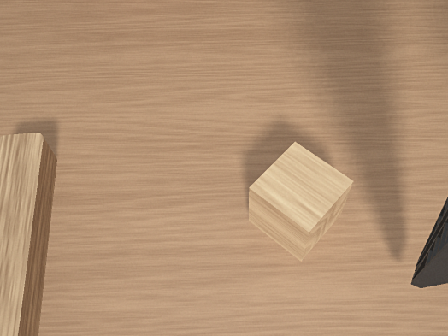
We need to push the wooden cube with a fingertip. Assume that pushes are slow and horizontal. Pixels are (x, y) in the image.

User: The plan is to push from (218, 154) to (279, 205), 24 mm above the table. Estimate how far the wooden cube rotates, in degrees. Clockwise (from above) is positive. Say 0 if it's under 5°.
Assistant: -27
